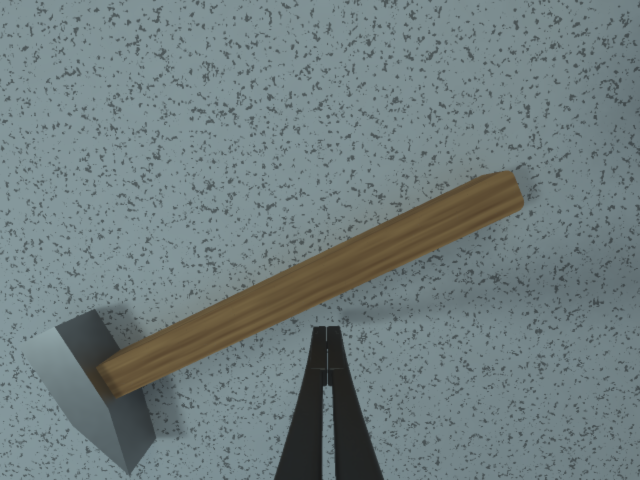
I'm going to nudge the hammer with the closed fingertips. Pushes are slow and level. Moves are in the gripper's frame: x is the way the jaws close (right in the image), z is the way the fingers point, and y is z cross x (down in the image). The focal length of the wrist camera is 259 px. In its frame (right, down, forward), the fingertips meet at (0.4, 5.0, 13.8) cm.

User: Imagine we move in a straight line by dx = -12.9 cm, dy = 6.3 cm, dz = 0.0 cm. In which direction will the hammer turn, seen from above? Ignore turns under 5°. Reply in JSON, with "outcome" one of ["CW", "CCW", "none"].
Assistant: {"outcome": "CW"}

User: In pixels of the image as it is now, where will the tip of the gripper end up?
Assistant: (104, 436)

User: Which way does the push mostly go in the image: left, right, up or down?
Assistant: left

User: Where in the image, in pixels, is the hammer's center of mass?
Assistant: (123, 366)

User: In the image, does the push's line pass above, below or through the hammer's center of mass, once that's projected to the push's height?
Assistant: Below it

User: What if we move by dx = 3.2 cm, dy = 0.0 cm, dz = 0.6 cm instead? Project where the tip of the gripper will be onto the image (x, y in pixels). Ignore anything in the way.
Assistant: (383, 327)
